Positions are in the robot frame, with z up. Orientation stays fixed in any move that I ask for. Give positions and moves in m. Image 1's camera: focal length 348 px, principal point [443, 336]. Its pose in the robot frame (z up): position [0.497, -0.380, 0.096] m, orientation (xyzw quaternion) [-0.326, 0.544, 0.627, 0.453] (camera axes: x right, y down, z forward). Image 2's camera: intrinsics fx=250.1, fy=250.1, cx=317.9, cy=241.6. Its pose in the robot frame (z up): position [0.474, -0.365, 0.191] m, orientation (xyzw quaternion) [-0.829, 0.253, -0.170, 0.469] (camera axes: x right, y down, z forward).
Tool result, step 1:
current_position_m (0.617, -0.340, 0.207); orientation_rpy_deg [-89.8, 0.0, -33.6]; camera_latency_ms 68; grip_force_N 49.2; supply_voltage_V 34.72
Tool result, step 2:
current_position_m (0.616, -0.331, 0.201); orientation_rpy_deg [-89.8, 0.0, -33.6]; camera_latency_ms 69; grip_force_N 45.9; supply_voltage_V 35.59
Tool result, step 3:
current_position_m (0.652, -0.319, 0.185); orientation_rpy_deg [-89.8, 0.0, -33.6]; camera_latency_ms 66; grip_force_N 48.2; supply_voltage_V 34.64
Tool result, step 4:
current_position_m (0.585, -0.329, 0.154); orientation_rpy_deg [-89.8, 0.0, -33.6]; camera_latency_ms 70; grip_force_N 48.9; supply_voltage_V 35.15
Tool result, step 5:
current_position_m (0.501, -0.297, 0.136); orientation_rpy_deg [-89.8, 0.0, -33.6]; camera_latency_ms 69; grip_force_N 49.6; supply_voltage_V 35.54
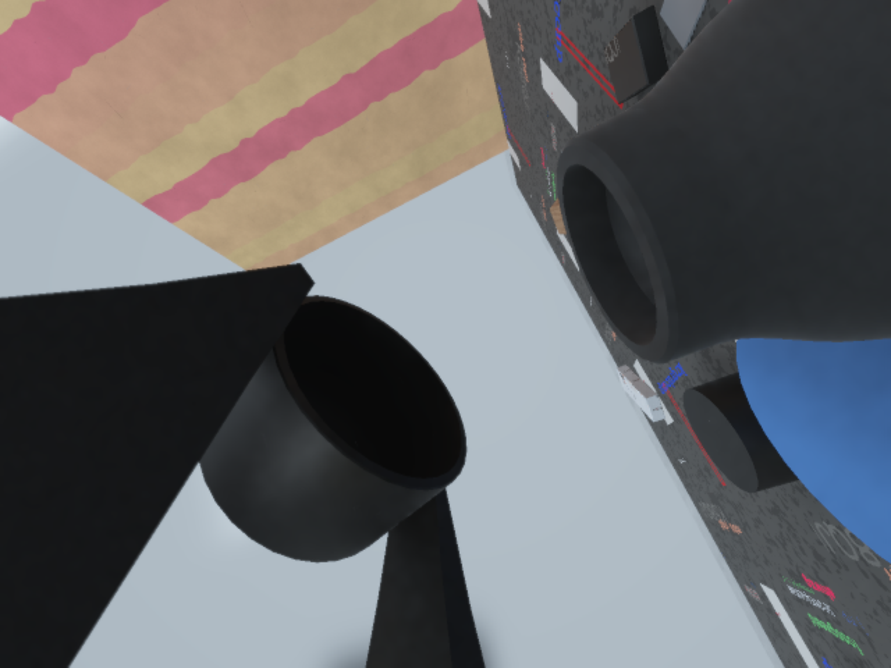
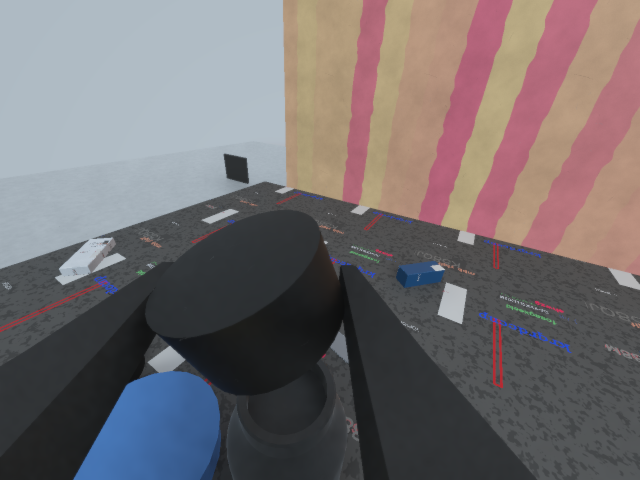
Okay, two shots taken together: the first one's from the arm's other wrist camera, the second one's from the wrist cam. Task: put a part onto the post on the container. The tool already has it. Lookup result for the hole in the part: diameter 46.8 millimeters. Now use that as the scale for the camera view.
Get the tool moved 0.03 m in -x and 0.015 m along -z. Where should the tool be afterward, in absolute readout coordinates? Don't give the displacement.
(0.471, -0.297, 0.121)
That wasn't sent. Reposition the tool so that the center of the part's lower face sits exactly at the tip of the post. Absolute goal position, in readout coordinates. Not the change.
(0.506, -0.296, 0.086)
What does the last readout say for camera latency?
69 ms
